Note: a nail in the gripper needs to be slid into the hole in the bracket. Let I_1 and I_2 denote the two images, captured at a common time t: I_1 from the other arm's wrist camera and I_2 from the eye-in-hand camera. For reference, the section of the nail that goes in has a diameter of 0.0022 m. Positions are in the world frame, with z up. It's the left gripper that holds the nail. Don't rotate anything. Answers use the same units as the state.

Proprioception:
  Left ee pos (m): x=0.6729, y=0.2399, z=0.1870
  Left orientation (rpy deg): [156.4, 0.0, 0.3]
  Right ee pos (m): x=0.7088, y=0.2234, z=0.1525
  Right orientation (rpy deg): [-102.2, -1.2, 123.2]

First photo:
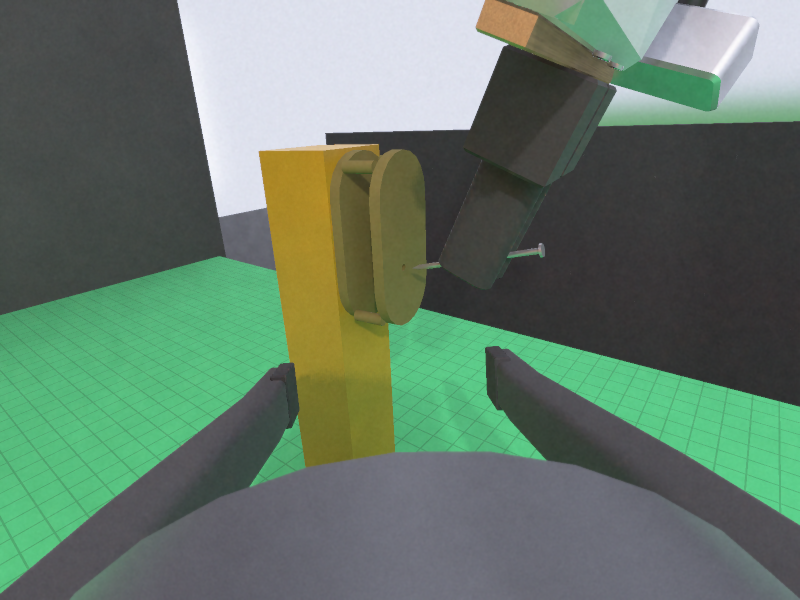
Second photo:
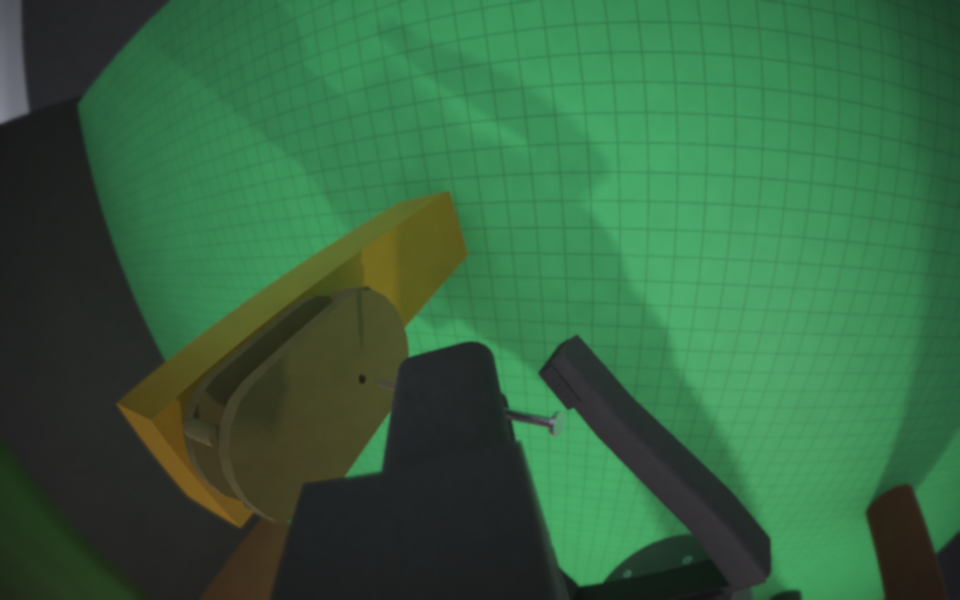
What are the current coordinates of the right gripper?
x=0.7088, y=0.2234, z=0.1525
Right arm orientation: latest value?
[-102.2, -1.2, 123.2]
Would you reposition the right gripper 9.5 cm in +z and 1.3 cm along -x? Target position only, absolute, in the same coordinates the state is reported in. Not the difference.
x=0.6958, y=0.2234, z=0.2475
